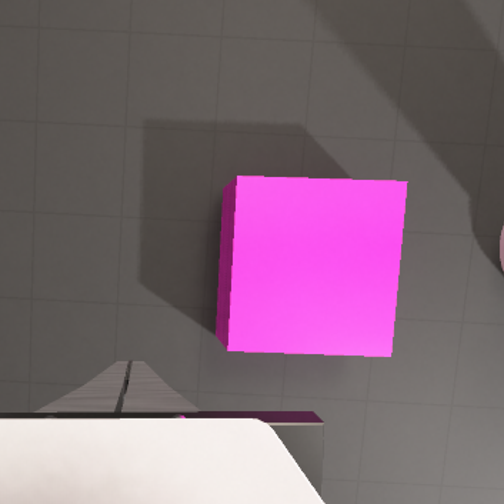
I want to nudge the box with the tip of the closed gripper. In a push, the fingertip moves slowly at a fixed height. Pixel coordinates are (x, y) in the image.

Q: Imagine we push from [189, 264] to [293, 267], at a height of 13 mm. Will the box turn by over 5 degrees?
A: No
